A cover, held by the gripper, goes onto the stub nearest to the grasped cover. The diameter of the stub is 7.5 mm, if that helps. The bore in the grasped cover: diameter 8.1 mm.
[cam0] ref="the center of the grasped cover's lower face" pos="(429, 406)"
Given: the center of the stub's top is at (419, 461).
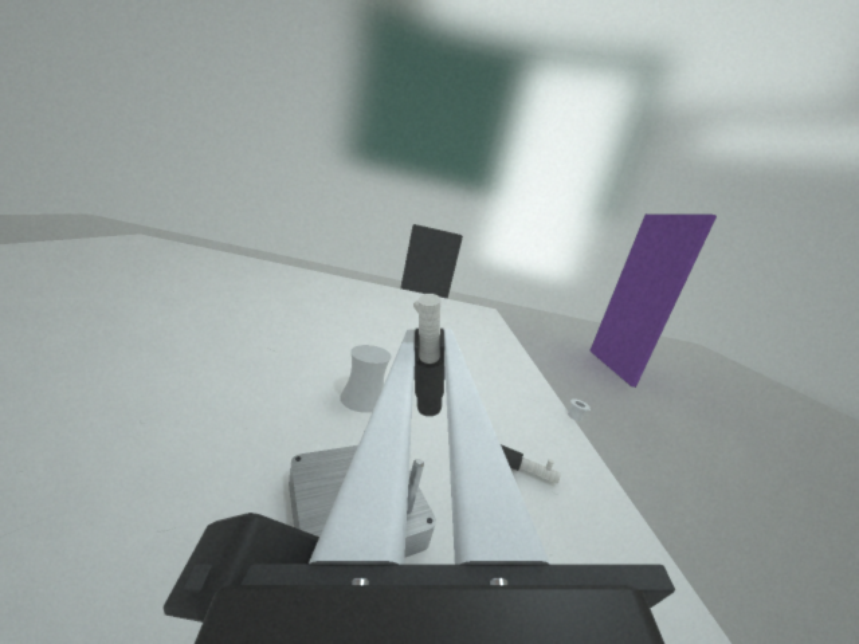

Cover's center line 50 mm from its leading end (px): (429, 346)
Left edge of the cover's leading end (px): (417, 404)
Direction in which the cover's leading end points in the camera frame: [0.00, 0.80, 0.60]
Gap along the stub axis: 41.7 mm
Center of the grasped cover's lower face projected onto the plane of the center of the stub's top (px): (416, 459)

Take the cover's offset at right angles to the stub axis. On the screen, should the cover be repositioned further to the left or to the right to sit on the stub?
It should be repositioned further to the right.

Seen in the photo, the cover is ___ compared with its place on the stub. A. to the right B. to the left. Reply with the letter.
B

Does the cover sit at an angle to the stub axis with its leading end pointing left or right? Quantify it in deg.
Right, 9°

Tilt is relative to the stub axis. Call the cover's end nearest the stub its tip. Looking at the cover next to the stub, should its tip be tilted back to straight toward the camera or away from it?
Its tip should be tilted back toward the camera.

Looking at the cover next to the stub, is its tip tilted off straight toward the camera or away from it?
Its tip is tilted off away from the camera.
